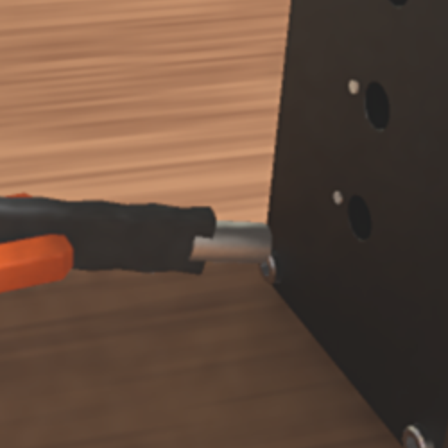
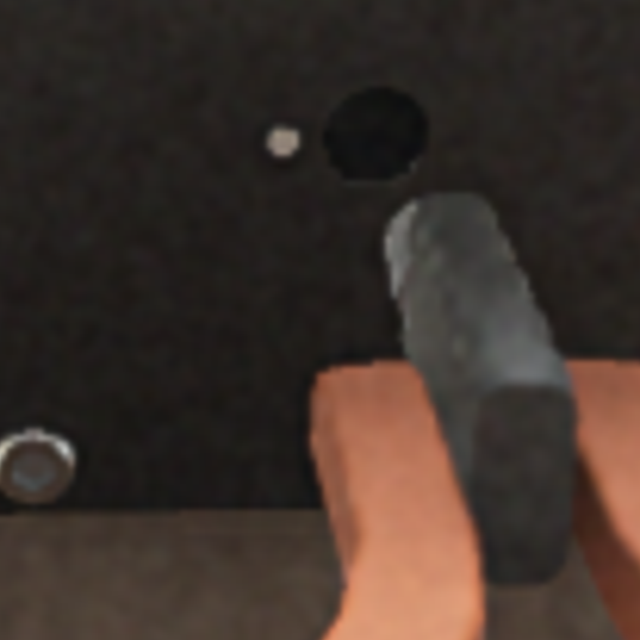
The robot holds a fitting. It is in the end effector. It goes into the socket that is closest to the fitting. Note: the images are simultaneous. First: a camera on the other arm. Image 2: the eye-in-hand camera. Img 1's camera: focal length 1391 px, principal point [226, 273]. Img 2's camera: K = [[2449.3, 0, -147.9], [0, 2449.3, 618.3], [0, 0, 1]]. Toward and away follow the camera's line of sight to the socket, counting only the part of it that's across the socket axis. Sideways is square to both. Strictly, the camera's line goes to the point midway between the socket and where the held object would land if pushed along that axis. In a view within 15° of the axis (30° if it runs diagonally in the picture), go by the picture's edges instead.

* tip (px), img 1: [262, 243]
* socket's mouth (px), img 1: [359, 218]
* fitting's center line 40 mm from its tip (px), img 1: [18, 232]
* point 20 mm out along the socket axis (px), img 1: [250, 241]
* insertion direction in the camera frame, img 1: [0.90, -0.20, 0.39]
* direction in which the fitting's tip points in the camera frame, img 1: [0.90, 0.03, 0.43]
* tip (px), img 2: [434, 244]
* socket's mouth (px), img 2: [375, 138]
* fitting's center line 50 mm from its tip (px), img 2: [519, 481]
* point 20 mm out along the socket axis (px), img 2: [419, 255]
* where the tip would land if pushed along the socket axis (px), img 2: [393, 136]
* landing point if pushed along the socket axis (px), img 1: [363, 221]
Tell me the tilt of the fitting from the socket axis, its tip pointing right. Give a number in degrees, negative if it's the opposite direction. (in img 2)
0.4
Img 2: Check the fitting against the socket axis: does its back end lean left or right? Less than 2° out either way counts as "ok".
ok
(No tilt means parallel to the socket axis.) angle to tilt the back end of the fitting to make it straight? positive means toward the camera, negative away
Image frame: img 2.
-13.2°
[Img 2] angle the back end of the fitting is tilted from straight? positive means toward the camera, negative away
+13.2°
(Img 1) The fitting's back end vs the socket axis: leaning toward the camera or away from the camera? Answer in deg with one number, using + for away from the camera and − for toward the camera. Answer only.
-3.0
